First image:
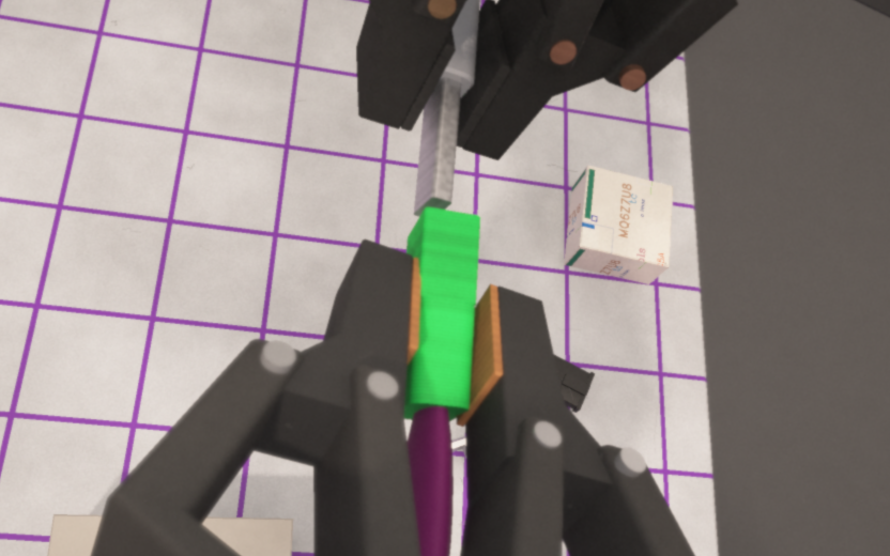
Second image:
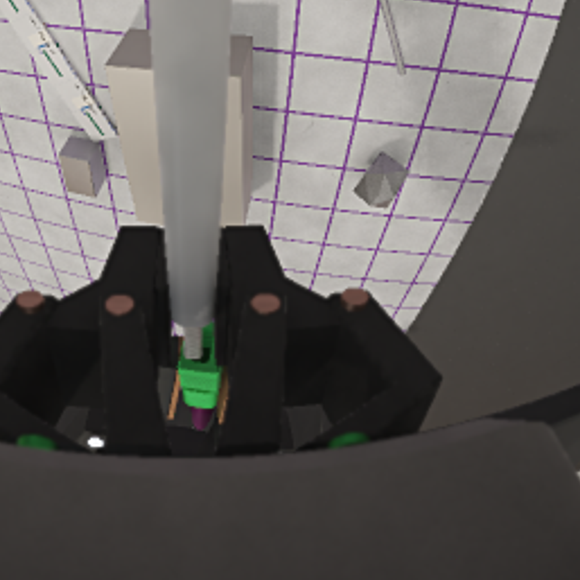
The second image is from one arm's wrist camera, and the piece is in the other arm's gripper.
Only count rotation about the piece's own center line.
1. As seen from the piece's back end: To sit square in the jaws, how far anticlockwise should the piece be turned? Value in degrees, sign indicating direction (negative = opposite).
-6
